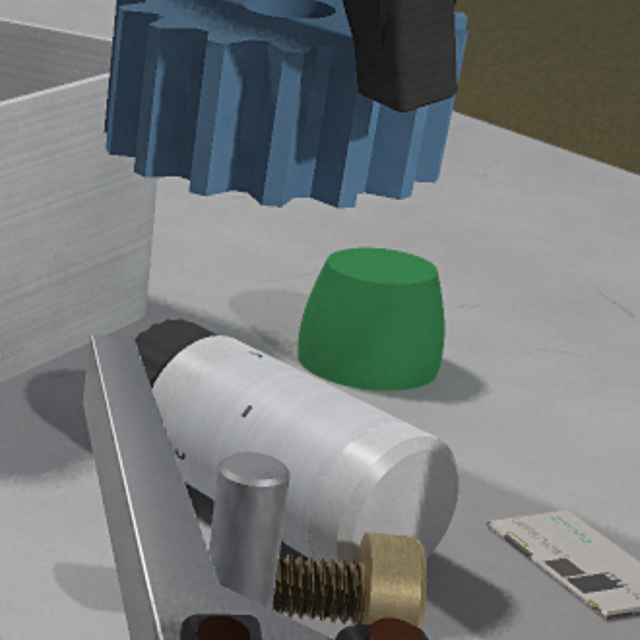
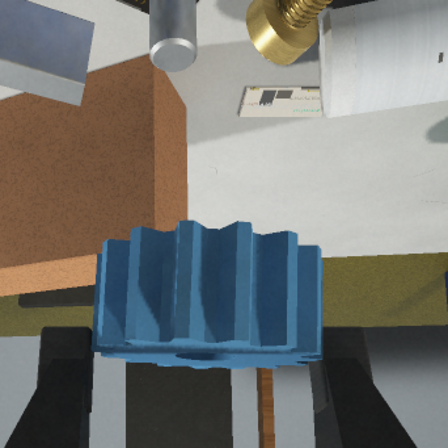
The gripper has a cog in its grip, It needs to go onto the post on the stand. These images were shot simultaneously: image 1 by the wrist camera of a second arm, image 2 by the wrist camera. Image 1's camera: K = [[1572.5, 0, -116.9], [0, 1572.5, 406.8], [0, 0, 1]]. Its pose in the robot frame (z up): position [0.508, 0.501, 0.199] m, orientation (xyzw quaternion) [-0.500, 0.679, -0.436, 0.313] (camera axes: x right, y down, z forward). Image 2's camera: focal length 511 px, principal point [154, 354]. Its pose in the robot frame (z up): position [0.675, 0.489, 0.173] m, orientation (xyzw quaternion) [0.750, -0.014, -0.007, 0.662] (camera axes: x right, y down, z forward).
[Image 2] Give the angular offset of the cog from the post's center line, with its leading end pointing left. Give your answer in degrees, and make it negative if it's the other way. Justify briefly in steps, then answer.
Leading end at [207, 262]
10 mm back along its center line: [206, 313]
If it were straight, that would be at [208, 313]
The difference has a component of 2.8 px left
At about 5.2 px/mm, that's 2.8 / 5.2 = 0.5 mm
Its rear end leans asin(0.5 / 10) = 3° that way, so its leading end points right
Answer: -3
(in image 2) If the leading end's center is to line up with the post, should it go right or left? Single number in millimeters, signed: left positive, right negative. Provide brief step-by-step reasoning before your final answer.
Leading end at [207, 262], post at [173, 58]
Gap along the axis ≈ 43.3 mm
Pushed straight on, it lands at [203, 58]
Its miss has a component of 30.3 px right
Scale that way ≈ 4.87 px/mm
Offset = 30.3 / 4.87 = 6.2 mm
Answer: +6.2
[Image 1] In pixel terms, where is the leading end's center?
[268, 149]
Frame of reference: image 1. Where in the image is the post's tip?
[254, 465]
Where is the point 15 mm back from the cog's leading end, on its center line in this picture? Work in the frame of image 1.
[285, 35]
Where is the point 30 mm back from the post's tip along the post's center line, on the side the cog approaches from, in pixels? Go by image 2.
[175, 197]
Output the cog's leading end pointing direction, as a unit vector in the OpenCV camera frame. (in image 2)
[0.05, -0.99, 0.13]
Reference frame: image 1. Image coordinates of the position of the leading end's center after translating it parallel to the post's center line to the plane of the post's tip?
[233, 446]
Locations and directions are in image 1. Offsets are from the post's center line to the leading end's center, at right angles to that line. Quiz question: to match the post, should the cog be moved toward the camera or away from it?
Toward it
